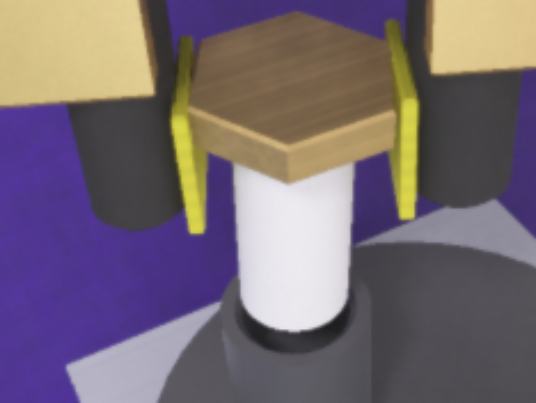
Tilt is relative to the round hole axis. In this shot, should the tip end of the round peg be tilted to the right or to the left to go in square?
It should be tilted to the right.

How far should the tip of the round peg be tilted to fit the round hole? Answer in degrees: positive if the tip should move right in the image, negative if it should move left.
+3.0°

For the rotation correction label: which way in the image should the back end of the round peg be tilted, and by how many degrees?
Left, 3.0°
